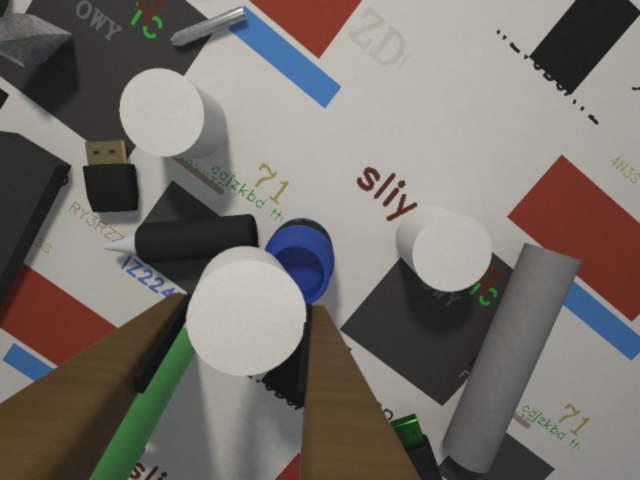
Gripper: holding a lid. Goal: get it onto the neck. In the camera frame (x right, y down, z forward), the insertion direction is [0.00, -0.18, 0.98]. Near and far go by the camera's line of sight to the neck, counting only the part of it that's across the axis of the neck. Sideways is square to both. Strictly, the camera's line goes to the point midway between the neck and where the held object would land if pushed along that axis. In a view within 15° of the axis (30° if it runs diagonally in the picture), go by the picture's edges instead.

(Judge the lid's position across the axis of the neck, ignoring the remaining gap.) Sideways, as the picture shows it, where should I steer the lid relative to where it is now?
Further right

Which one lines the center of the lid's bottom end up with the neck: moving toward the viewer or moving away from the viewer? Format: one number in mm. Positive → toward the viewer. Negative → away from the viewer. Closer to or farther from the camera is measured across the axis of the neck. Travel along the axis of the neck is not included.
10

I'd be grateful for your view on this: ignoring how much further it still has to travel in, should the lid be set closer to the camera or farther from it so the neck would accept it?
closer

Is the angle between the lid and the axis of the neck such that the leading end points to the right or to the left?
left

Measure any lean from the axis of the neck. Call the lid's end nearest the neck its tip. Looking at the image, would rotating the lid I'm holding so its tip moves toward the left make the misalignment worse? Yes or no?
Yes

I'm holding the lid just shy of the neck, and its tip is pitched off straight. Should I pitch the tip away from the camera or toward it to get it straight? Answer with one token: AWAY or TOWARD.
TOWARD

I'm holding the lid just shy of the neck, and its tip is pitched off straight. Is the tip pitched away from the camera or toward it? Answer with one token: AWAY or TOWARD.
AWAY
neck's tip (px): (295, 274)
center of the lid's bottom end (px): (244, 289)
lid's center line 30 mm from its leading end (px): (248, 318)
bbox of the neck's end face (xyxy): [262, 241, 328, 305]
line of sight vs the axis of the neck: 16°
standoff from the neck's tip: 5 mm
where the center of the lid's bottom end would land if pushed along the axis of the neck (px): (247, 285)
